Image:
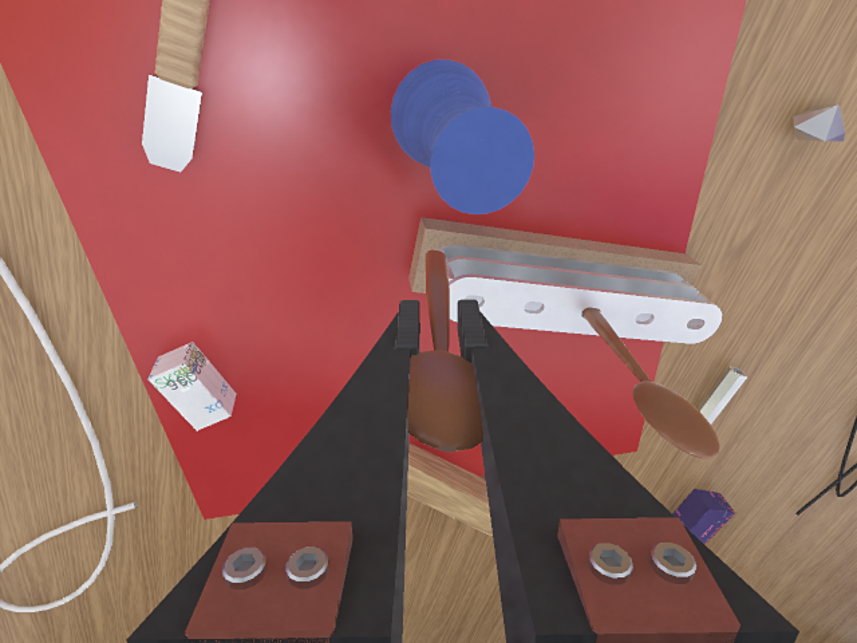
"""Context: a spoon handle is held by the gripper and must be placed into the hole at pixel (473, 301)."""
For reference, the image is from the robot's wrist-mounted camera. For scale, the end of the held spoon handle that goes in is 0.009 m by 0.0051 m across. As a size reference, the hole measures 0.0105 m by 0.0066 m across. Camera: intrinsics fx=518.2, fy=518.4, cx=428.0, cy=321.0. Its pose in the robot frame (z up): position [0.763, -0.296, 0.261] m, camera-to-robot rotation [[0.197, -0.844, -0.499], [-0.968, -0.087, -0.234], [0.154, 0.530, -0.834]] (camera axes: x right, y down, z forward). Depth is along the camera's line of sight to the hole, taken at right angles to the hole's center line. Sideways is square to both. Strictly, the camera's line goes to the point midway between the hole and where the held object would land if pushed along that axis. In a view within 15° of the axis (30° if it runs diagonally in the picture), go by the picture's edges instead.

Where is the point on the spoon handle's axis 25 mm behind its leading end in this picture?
(436, 273)
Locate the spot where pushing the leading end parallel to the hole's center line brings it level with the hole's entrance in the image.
(434, 251)
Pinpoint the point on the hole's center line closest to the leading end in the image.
(474, 303)
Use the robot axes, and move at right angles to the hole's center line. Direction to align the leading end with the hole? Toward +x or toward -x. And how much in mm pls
22.8 mm -x
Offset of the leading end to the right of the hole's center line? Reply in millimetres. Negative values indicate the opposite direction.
-7.5
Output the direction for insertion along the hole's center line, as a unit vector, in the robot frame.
[0.00, 0.00, -1.00]
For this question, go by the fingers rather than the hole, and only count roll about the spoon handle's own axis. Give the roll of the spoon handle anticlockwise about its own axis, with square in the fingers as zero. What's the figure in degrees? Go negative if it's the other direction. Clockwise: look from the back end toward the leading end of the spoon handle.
-10
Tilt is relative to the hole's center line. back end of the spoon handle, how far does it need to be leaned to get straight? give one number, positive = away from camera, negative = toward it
+10°
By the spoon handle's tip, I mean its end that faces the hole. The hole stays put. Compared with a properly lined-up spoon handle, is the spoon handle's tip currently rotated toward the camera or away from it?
The tip is rotated 10° away from the camera.
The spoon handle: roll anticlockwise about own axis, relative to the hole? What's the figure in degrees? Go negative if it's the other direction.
2
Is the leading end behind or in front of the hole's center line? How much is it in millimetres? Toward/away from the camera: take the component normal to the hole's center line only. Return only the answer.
32.3 mm in front
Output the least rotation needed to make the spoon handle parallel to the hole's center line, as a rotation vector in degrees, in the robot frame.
[10, -5, 0]
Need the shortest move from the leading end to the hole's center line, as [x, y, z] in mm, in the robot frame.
[-22.8, -24.1, 0.0]
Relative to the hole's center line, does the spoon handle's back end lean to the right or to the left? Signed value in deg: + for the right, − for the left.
-5
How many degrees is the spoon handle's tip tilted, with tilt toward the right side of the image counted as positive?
5°
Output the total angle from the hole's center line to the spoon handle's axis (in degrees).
11
